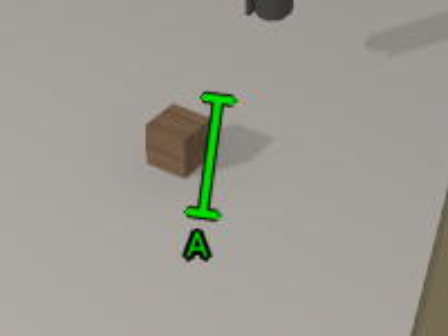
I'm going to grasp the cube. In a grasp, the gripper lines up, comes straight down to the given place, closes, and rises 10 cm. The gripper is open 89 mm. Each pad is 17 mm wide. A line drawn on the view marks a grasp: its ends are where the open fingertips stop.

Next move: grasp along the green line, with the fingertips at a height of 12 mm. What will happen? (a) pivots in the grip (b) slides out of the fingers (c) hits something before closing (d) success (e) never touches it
b
